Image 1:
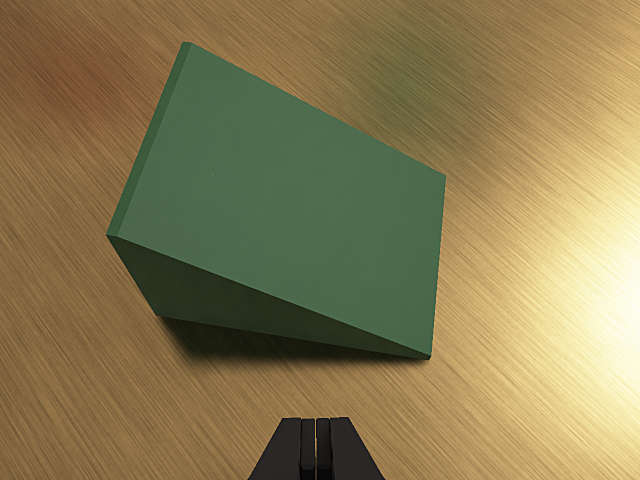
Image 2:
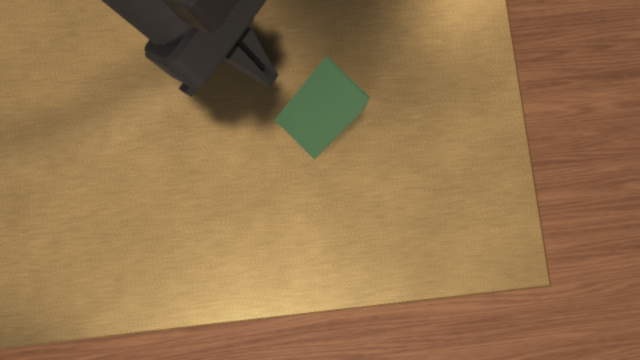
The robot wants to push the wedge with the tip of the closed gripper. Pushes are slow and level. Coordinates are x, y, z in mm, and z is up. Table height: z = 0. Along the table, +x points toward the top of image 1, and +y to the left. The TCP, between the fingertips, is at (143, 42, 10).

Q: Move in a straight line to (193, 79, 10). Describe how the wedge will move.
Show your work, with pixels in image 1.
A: The push goes from (315, 461) to (145, 221).
In image 1, it goes mostly up.
The center of mass is at (269, 211). Projected to the push's height, it's at (270, 217).
The push's line passes left of the center of mass.
Pushing up, left of the center of mass, turns it clockwise.
Answer: It slides, and turns clockwise by about 30° (seen from above).
